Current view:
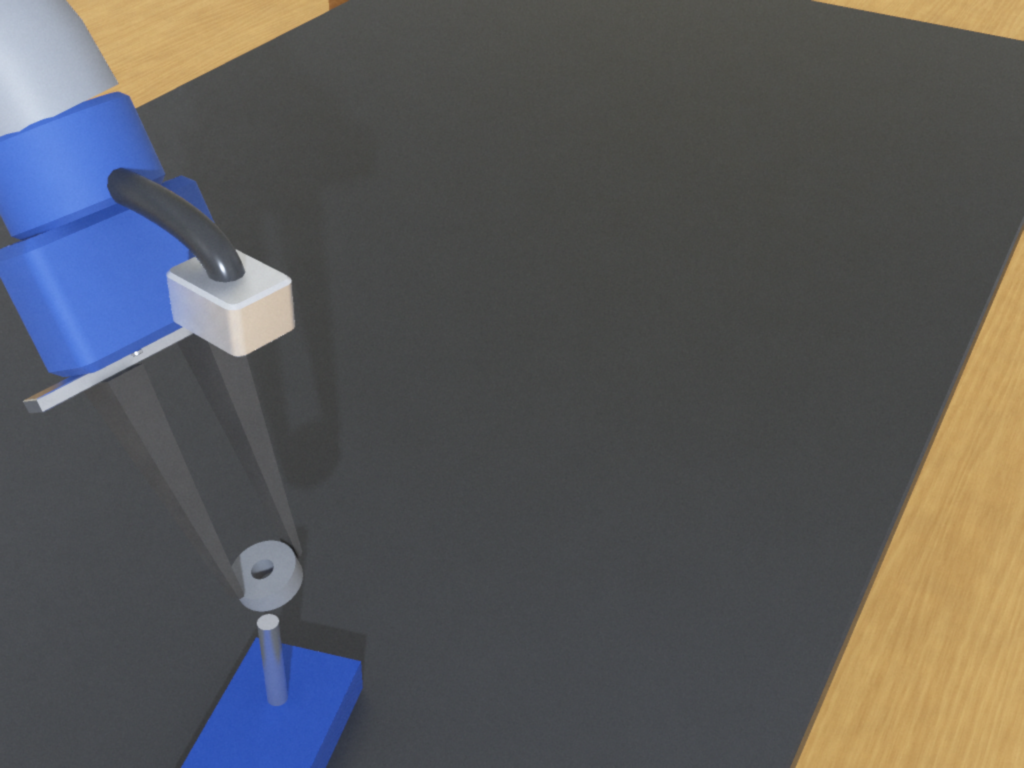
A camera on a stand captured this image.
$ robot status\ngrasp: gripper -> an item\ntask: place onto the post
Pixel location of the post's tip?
[267, 622]

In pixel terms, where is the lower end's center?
[270, 582]

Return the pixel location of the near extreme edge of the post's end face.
[268, 629]

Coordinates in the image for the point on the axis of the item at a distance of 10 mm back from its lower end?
[262, 569]

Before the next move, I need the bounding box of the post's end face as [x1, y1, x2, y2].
[257, 614, 278, 630]

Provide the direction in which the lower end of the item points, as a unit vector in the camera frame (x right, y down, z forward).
[0.20, 0.66, 0.72]

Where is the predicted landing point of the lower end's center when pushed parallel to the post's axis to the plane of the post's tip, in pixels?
[276, 628]

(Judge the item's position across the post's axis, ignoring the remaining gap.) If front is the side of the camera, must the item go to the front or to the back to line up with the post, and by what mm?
To the back, 5 mm.

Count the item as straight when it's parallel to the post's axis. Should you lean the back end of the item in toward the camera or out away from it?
away

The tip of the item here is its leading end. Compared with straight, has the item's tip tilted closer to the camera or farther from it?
Farther from the camera.

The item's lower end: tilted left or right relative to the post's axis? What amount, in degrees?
Right, 15°
